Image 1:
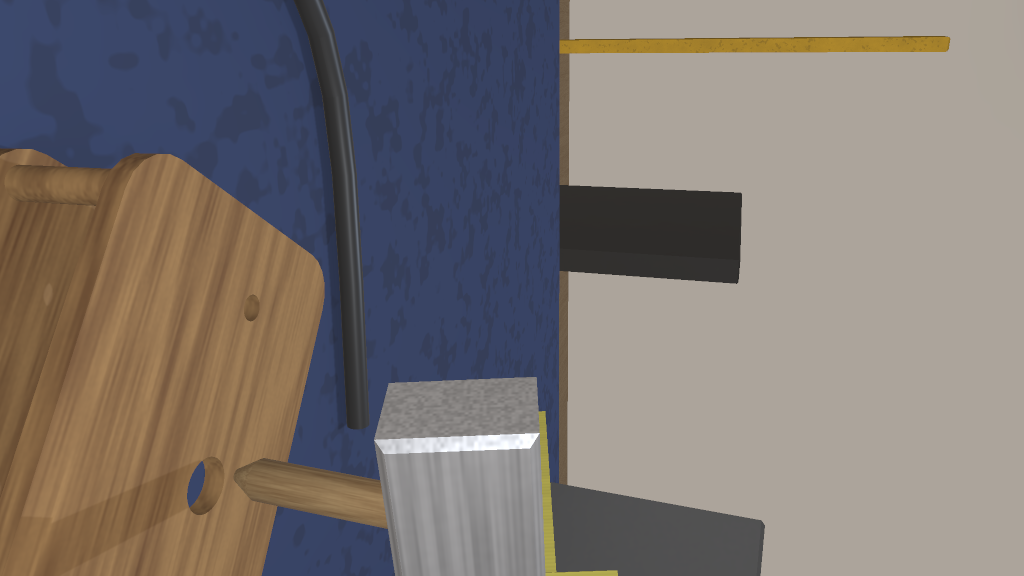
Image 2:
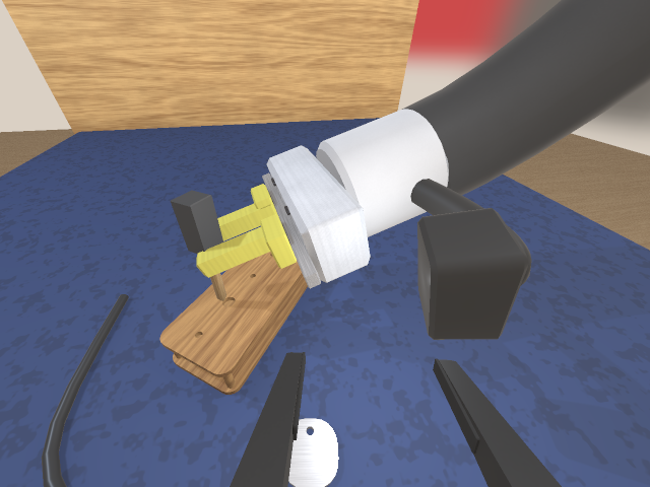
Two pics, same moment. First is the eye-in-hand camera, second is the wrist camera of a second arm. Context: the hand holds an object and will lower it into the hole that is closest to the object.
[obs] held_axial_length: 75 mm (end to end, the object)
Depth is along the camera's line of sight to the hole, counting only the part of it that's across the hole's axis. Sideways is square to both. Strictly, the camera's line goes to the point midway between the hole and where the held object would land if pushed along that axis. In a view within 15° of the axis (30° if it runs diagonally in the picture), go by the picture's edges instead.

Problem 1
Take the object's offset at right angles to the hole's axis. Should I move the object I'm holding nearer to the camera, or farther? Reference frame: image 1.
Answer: I should move it nearer.
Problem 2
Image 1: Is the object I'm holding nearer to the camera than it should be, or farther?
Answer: It's farther than it should be.
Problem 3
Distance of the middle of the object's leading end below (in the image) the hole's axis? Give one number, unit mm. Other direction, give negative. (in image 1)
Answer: -2
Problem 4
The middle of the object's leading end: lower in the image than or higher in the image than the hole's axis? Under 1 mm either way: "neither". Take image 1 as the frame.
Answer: Higher
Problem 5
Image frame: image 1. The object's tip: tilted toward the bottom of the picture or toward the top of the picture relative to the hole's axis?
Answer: Up
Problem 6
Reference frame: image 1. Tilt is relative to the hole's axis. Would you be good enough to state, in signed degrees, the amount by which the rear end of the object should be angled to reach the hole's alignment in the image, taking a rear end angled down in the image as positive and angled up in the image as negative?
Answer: -2°
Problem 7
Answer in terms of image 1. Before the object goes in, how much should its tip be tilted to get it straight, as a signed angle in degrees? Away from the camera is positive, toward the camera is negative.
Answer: +2°
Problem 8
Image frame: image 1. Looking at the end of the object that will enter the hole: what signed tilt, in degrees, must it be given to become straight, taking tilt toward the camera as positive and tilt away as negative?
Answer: -2°
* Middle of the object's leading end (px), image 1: [237, 475]
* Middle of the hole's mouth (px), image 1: [206, 485]
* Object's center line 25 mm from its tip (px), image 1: [391, 505]
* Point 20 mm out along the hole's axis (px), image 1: [328, 506]
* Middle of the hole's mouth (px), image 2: [228, 301]
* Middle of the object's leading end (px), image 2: [223, 300]
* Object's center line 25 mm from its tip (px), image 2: [214, 272]
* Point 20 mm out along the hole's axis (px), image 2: [222, 281]
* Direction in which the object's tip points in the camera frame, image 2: [0.01, 0.81, 0.59]
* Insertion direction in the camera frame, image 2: [0.00, 0.78, 0.62]
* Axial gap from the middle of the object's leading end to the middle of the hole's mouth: 3 mm
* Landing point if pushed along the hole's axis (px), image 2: [223, 303]
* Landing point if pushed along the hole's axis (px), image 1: [219, 472]
